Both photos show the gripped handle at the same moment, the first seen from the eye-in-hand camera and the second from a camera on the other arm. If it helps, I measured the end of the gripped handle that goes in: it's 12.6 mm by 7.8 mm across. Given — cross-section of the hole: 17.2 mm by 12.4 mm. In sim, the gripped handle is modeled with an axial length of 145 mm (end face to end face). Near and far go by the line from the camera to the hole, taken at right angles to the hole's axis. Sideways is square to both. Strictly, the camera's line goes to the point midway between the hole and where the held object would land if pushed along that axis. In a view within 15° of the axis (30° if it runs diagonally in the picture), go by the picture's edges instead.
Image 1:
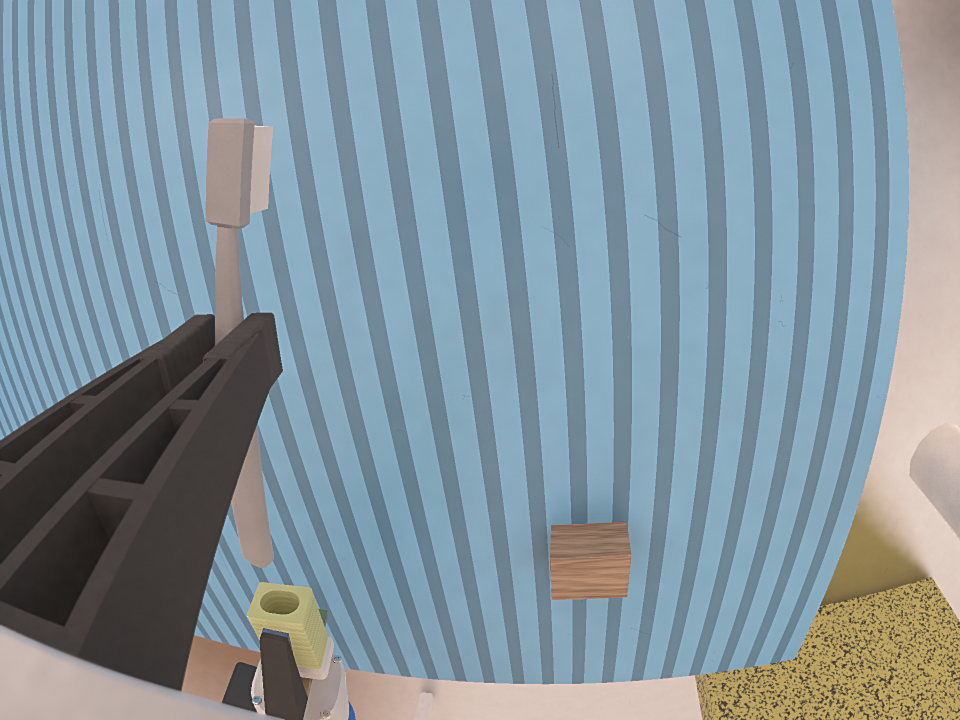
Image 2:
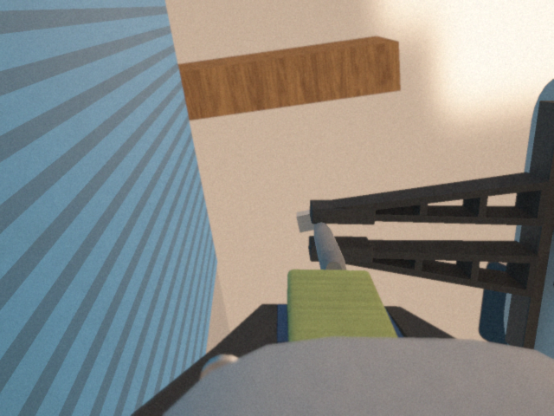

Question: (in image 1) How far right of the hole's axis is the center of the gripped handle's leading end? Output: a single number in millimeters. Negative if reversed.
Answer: -1.8

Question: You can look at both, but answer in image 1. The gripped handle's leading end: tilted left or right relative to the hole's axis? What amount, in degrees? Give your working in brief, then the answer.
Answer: Leading end at (259, 561)
50 mm back along its center line: (241, 455)
If it were straight, that would be at (221, 449)
The difference has a component of 17.1 px right
At about 3.15 px/mm, that's 17.1 / 3.15 = 5.4 mm
Its tail end leans asin(5.4 / 50) = 6° that way, so its leading end points left
Answer: Left, 6 deg

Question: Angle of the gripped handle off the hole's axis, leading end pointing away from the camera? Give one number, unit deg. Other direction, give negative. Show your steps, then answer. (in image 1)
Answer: If it were straight, the gripped handle would be seen about 46° from end-on
It's seen about 40° from end-on
Its tail end leans 46 - 40 = 6° closer to the camera, so its leading end points farther from the camera
Answer: 6

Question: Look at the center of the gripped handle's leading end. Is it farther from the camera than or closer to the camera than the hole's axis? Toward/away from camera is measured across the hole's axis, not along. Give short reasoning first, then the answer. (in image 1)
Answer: Image 1: leading end at (259, 561), hole at (279, 602)
Image 2: leading end at (334, 273), hole at (326, 317)
Let g be the gap along the axis, d the offset away from image 1's camera, and s the offset to the right in image 1
s ≈ -1.8 mm
In image 1 it looks 16.3 mm out along the axis: 0.66 g + 0.75 d = 16.3
In image 2 it looks 4.7 mm across the axis (right is positive): -0.71 d - 0.71 s = 4.7
Solving: g = 30.2 mm, d = -4.8 mm
Answer: Closer

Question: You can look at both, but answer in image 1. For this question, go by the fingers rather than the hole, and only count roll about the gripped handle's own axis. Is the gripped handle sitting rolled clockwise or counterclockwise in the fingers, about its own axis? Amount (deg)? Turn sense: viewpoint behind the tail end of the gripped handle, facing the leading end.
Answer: Clockwise, 14 deg

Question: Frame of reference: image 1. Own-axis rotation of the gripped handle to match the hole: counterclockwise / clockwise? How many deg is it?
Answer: Counterclockwise, 14 deg
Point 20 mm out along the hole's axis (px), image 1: (267, 570)
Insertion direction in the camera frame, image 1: [0.00, 0.91, 0.41]
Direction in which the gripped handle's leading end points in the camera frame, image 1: [-0.15, 0.89, 0.44]
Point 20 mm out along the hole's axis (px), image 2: (320, 283)
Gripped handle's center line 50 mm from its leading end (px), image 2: (325, 244)
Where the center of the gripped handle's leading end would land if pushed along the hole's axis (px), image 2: (347, 321)
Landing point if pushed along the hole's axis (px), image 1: (279, 611)
